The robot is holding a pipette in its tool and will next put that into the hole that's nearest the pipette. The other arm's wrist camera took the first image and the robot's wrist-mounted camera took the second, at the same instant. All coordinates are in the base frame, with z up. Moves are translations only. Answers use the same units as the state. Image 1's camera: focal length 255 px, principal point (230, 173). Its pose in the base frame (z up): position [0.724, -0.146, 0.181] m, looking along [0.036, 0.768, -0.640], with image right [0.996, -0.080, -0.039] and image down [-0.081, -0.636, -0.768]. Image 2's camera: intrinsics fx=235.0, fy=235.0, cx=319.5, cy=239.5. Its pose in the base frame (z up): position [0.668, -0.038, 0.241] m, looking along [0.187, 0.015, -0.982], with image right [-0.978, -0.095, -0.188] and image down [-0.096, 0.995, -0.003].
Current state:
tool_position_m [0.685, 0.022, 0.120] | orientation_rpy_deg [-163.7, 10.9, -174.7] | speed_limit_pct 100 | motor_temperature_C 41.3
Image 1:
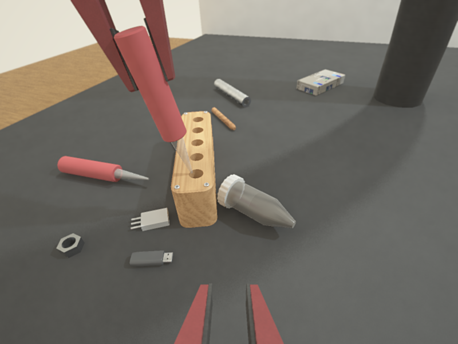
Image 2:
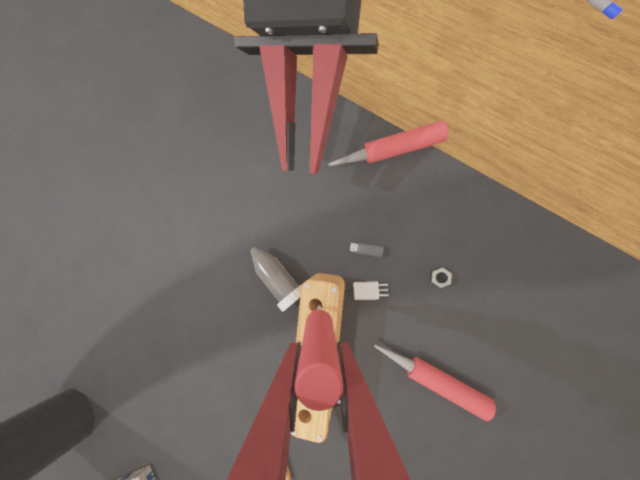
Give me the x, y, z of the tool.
[0.685, 0.022, 0.120]

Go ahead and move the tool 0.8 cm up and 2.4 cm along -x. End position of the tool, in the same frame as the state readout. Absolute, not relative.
[0.661, 0.022, 0.128]

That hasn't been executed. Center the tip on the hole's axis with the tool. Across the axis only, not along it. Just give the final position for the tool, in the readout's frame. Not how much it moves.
[0.689, 0.022, 0.120]
